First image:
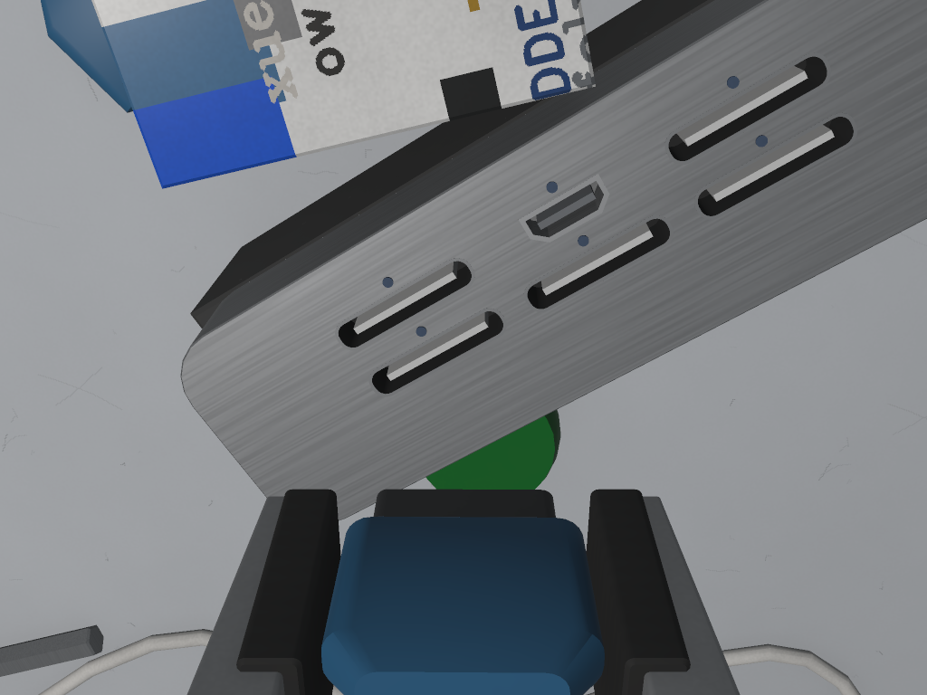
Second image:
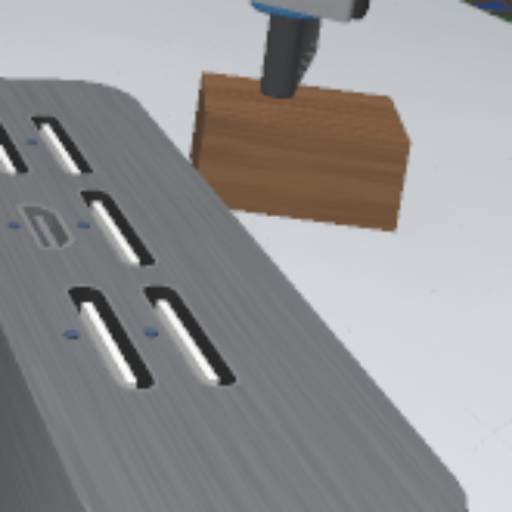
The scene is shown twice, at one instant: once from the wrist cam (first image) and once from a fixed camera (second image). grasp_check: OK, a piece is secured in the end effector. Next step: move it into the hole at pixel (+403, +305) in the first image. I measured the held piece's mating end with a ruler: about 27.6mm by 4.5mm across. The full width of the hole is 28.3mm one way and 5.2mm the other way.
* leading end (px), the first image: (464, 500)
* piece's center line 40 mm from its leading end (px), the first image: (462, 685)
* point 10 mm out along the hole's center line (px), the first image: (399, 326)
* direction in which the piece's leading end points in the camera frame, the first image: [0.01, -0.39, 0.92]
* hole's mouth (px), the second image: (109, 334)
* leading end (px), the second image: (289, 70)
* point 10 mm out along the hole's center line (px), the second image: (118, 267)
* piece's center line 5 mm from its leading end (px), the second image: (294, 36)
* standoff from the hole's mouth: 38.4 mm
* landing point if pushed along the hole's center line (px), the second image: (249, 326)
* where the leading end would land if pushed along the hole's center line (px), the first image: (469, 390)
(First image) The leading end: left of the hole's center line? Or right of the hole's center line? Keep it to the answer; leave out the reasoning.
right
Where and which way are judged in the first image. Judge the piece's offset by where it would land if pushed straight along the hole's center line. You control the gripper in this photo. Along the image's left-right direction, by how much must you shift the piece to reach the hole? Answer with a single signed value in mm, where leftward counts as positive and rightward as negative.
+14.4 mm
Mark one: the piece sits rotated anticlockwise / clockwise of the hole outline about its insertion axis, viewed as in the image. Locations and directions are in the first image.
clockwise
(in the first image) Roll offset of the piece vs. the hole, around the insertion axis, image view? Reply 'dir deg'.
cw 32
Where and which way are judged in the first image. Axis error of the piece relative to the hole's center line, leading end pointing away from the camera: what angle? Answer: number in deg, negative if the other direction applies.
1
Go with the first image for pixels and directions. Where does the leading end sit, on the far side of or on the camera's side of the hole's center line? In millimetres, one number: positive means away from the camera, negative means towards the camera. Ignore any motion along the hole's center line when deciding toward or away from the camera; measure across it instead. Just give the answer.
15.9
